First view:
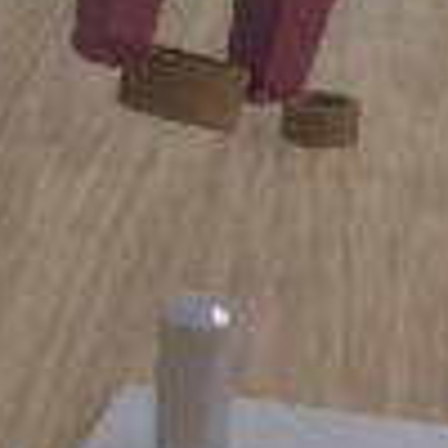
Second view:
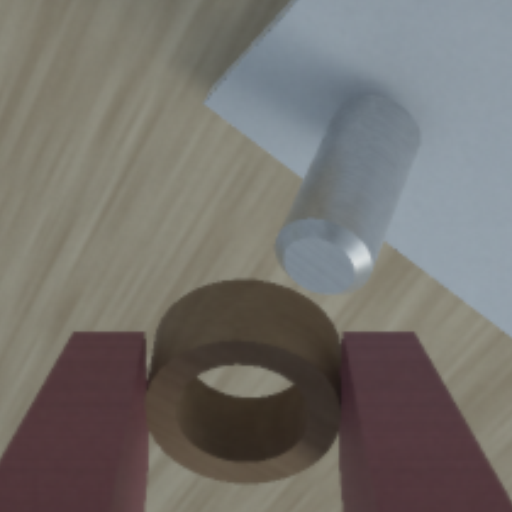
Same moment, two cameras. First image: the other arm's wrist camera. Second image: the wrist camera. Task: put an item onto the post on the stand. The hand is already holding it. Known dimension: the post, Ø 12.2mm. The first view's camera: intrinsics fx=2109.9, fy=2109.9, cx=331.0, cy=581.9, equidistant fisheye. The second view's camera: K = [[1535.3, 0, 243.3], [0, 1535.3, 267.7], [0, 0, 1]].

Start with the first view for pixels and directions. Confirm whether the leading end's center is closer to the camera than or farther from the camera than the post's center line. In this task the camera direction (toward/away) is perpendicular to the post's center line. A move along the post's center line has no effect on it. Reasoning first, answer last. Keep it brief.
The first view: leading end at (174, 115), post at (196, 301)
The second view: leading end at (247, 350), post at (319, 266)
Let g be the gap along the axis, d the offset away from the first view's camera, and s the offset to the right in the first view
s ≈ -4.3 mm
In the first view it looks 28.9 mm out along the axis: 0.93 g + 0.36 d = 28.9
In the second view it looks 10.8 mm out along the axis: 0.71 g - 0.7 d + 0.06 s = 10.8
Solving: g = 26.7 mm, d = 11.3 mm
=> Farther

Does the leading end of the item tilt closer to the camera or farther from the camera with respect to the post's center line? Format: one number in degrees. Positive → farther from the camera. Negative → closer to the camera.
-10

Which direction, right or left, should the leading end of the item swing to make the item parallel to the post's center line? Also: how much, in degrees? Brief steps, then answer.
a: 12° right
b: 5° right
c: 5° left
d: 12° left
Leading end at (174, 115)
10 mm back along its center line: (190, 53)
If it were straight, that would be at (176, 53)
The difference has a component of 13.7 px right
At about 6.5 px/mm, that's 13.7 / 6.5 = 2.1 mm
Its rear end leans asin(2.1 / 10) = 12° that way, so its leading end points left
=> a

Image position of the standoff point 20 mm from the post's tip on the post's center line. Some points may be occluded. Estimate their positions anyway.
(200, 179)

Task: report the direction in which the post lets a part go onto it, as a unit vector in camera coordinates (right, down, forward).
[-0.06, 0.87, 0.48]

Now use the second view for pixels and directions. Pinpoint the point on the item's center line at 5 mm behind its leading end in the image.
(244, 383)

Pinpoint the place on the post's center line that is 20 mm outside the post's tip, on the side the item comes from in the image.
(269, 384)

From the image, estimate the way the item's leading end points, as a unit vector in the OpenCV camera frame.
[0.06, -0.62, 0.78]

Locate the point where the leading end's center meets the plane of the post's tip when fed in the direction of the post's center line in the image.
(319, 189)

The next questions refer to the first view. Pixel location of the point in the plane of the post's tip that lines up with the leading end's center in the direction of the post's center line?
(169, 275)

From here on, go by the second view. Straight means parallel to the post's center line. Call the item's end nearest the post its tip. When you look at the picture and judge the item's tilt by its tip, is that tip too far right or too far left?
The tip is too far left.

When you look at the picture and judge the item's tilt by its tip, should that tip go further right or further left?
The tip should go further right.
